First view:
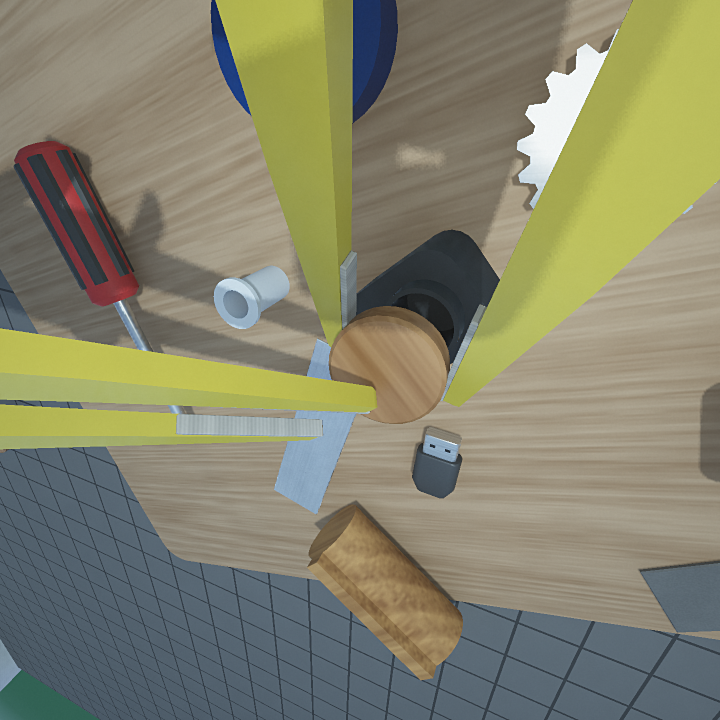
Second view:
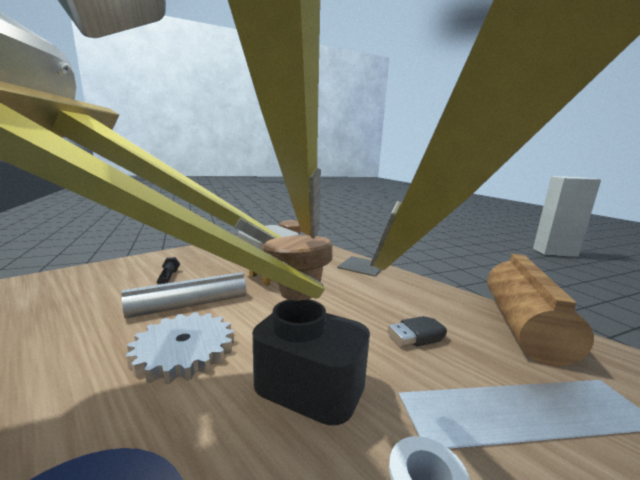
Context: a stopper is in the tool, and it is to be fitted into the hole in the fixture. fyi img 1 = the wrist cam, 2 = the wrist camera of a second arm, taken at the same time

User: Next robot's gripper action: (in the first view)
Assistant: Swing the stopper's back end 5.8° to the left, pivoting on its leading end. Shift the stopper 1.5 mm to the right. Then guide it straight in.
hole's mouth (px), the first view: (418, 327)
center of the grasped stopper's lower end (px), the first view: (404, 337)
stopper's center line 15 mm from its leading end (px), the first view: (392, 360)
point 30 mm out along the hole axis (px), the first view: (384, 373)
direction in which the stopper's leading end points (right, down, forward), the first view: [0.29, -0.43, 0.85]
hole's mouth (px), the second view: (299, 310)
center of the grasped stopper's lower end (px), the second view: (300, 292)
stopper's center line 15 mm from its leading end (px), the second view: (298, 259)
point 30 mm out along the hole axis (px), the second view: (300, 247)
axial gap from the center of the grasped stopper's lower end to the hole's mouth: 9.7 mm
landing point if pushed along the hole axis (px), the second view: (299, 312)
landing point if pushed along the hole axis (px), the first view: (414, 324)
